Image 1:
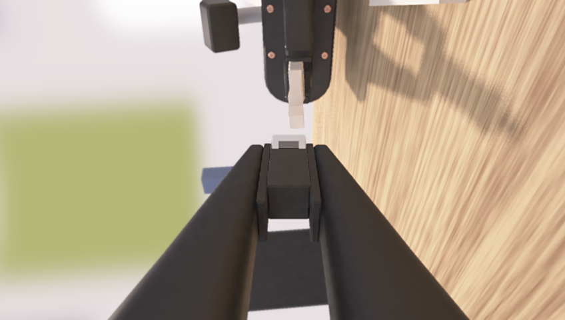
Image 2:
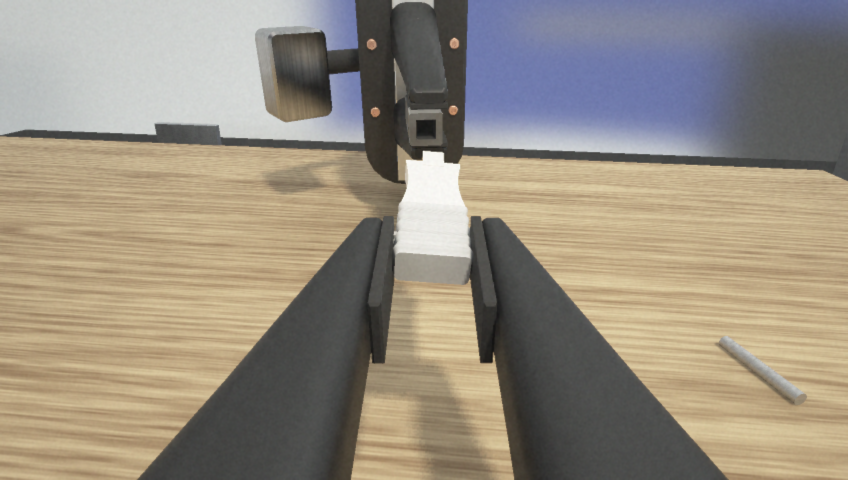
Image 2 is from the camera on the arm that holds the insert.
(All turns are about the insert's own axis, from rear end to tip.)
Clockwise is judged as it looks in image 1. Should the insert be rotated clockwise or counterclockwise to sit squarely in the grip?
clockwise
